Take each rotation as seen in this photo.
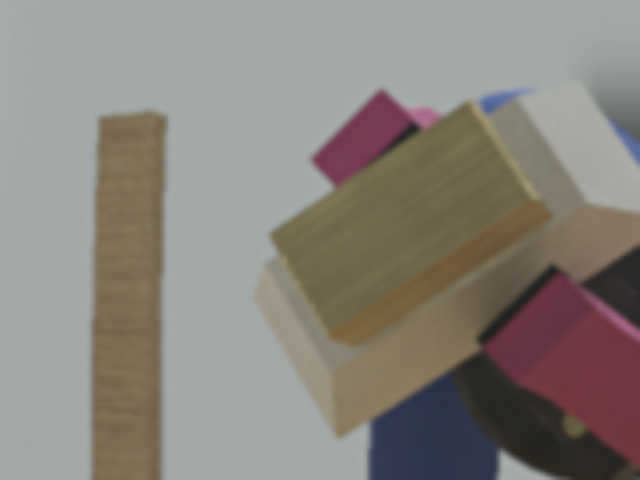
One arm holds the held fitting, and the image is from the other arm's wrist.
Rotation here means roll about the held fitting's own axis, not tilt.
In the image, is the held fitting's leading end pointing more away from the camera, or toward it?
Toward
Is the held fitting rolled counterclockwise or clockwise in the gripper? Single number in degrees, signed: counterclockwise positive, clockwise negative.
-11
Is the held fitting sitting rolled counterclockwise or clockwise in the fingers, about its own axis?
Clockwise
